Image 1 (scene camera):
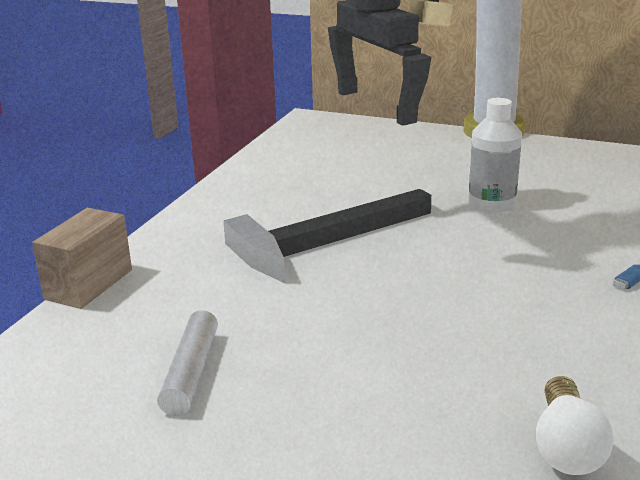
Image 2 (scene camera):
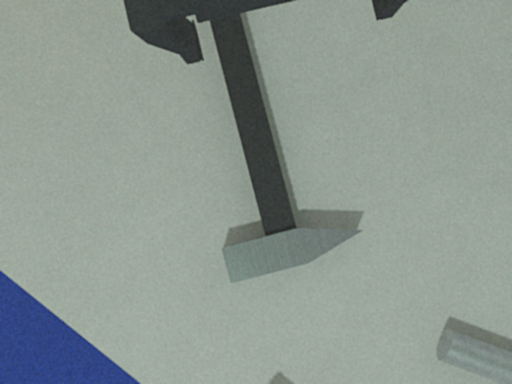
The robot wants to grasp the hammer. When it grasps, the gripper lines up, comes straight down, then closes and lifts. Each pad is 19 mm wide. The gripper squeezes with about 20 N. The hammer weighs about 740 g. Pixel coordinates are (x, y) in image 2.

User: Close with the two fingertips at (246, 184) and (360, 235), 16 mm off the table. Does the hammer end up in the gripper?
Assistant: No.
